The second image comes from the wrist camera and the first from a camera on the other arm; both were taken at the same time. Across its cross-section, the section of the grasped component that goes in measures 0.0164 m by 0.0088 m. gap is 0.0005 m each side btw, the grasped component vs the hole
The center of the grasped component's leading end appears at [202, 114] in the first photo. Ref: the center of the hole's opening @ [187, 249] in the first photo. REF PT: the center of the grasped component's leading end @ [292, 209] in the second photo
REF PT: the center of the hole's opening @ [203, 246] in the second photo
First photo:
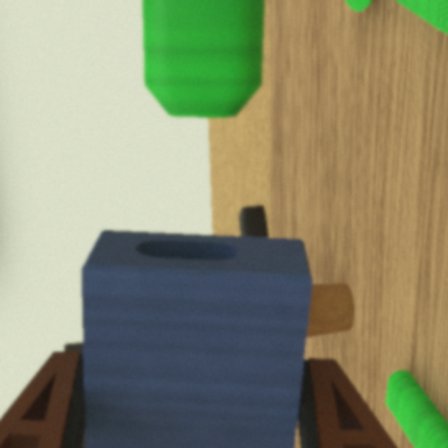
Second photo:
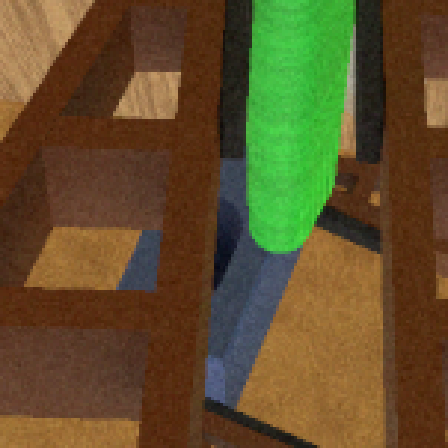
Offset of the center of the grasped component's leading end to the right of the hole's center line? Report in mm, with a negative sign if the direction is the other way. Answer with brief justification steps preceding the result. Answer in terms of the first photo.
Leading end at [202, 114], hole at [187, 249]
Gap along the axis ≈ 24.0 mm
Pushed straight in, it lands at [196, 277]
Its miss has a component of 9.9 px to the right
Scale that way ≈ 6.19 px/mm
Offset = 9.9 / 6.19 = 1.6 mm
=> 1.6
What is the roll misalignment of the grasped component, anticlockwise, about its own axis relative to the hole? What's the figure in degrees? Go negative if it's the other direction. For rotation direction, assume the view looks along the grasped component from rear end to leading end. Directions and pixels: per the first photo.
-6
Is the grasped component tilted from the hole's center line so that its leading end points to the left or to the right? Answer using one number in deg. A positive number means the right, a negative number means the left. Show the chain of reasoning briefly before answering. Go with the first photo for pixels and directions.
Leading end at [202, 114]
10 mm back along its center line: [202, 37]
If it were straight, that would be at [205, 37]
The difference has a component of 2.8 px to the left
At about 7.4 px/mm, that's 2.8 / 7.4 = 0.4 mm
Its rear end leans asin(0.4 / 10) = 2° that way, so its leading end points to the right
=> 2
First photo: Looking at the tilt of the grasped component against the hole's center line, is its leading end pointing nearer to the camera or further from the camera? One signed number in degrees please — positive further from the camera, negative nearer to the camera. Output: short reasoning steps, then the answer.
If it were straight, the grasped component would be seen about 81° from end-on
It's seen about 81° from end-on
Its rear end leans 81 - 81 = 0°
=> 0
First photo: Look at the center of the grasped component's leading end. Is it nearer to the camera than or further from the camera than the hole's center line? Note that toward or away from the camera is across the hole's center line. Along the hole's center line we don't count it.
nearer
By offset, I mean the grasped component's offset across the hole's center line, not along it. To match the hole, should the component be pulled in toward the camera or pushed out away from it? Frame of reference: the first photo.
Pushed out
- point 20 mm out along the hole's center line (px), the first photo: [191, 126]
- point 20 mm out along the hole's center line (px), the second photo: [200, 199]
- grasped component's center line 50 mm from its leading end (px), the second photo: [299, 63]
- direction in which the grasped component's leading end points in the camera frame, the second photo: [-0.01, 0.49, 0.87]
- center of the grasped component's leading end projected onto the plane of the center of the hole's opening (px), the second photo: [287, 265]
